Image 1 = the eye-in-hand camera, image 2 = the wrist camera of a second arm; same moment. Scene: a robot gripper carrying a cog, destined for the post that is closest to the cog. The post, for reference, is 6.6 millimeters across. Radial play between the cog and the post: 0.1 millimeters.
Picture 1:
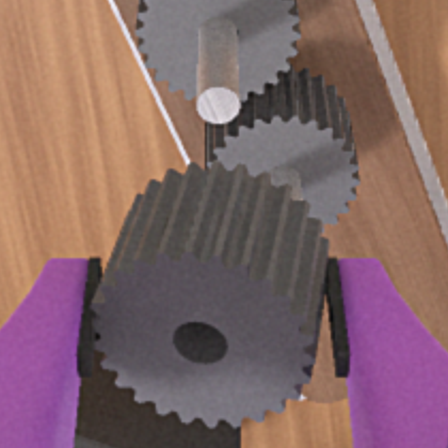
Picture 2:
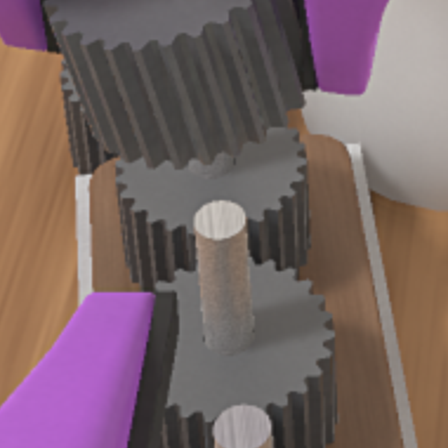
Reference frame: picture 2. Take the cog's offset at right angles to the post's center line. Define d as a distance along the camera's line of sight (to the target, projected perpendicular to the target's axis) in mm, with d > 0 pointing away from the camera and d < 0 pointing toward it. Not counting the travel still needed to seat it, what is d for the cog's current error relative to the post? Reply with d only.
-4.6
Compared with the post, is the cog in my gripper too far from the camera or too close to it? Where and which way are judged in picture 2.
It's too close to the camera.
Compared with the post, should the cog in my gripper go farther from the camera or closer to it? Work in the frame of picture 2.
It should go farther from the camera.
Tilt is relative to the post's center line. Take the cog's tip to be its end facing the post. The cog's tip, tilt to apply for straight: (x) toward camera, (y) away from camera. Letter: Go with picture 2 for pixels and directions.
y
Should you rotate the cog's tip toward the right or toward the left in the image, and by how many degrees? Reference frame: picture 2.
Toward the left, 10.5°
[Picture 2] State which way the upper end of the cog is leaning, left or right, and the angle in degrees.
Left, 10.5 degrees
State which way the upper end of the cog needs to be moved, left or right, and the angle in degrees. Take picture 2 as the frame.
Right, 10.5 degrees
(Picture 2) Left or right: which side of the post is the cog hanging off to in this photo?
left
